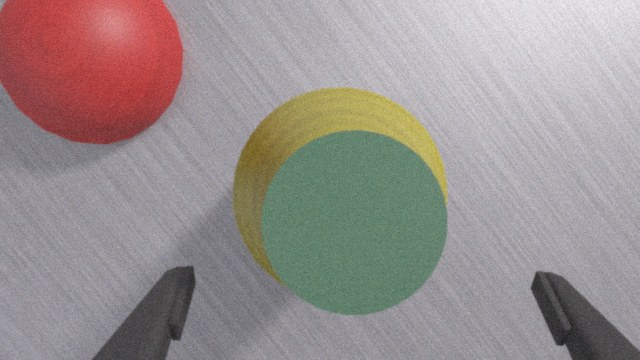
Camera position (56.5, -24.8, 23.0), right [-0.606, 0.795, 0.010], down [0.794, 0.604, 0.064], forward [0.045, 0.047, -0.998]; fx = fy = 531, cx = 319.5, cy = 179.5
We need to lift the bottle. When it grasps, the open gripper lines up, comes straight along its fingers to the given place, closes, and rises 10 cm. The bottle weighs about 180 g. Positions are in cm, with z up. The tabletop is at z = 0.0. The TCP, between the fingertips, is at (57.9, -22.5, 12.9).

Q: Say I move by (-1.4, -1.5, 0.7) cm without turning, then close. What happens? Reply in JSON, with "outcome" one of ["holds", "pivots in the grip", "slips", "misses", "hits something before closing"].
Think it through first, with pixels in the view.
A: Open fingertips: (162, 169) and (530, 175)
Their height above the table: 13.6 cm
Way in: clear.
The fingers overlap it by 1.8 cm from their tips.
Width at the pads: 2.7 cm
Once gripped, the pads press on it head-on.
Weight: about 180 g
Center of mass: (333, 183)
The pads can hold that.
Answer: {"outcome": "holds"}

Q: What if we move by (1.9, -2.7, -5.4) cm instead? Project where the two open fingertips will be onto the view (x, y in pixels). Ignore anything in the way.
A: (122, 226) and (343, 229)
